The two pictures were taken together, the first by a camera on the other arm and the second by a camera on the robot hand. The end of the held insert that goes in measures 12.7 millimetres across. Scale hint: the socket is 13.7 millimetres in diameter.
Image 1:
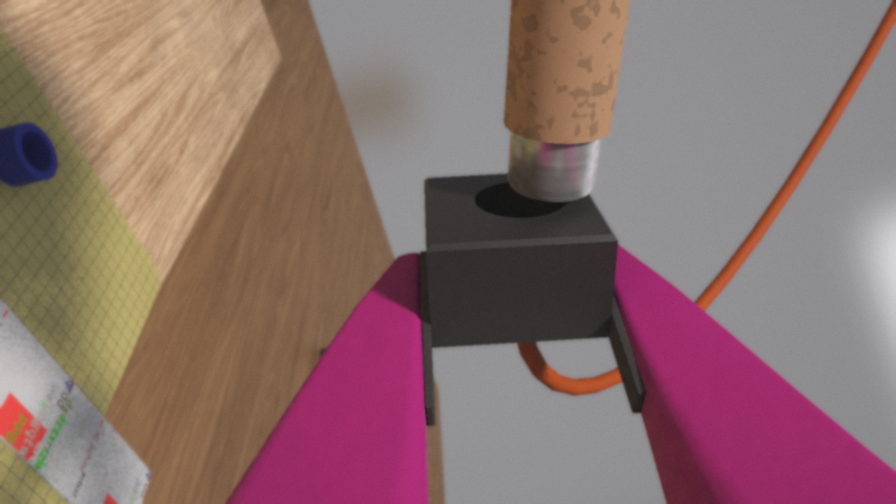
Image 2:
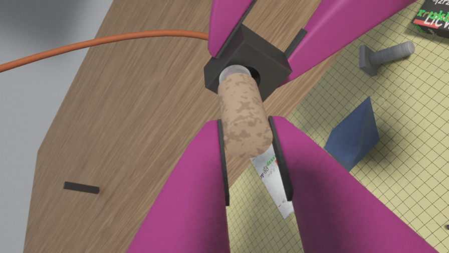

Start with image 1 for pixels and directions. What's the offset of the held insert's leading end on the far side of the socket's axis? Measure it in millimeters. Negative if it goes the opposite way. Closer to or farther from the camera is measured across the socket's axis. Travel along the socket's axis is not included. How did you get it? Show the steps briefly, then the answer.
Image 1: tip at (550, 183), socket at (520, 198)
Image 2: tip at (235, 79), socket at (243, 80)
Let g be the gap along the axis, d the offset away from image 1's camera, and s the offset to the right in image 1
s ≈ 4.3 mm
In image 1 it looks 2.2 mm out along the axis: 0.92 g + 0.39 d - 0.01 s = 2.2
In image 2 it looks -3.0 mm across the axis (right is positive): -0.86 d - 0.51 s = -3.0
Solving: g = 2.0 mm, d = 0.9 mm
Answer: 0.9

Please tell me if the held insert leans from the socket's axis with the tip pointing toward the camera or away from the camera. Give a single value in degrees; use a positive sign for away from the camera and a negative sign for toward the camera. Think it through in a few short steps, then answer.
Tip at (550, 183)
20 mm back along its center line: (564, 45)
If it were straight, that would be at (554, 43)
The difference has a component of 1.4 px toward the camera
At about 1.42 px/mm, that's 1.4 / 1.42 = 1.0 mm
Its rear end leans asin(1.0 / 20) = 3° that way, so its tip points away from the camera
Answer: 3

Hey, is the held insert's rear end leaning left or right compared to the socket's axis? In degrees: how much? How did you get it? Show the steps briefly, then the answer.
Tip at (550, 183)
20 mm back along its center line: (564, 45)
If it were straight, that would be at (554, 43)
The difference has a component of 9.9 px right
At about 7.64 px/mm, that's 9.9 / 7.64 = 1.3 mm
Its rear end leans asin(1.3 / 20) = 4° that way, so its tip points left
Answer: Right, 4°
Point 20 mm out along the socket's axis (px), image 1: (521, 61)
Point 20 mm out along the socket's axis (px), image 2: (250, 112)
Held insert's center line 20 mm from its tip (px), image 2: (241, 107)
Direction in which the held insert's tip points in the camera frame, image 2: [-0.08, -0.60, 0.80]
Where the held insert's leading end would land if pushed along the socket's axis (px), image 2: (234, 76)
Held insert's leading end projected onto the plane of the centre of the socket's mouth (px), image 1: (549, 196)

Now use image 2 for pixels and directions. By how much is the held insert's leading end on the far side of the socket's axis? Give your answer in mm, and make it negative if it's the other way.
-3.2

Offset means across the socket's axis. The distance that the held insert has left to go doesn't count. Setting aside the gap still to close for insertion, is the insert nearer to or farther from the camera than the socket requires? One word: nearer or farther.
nearer
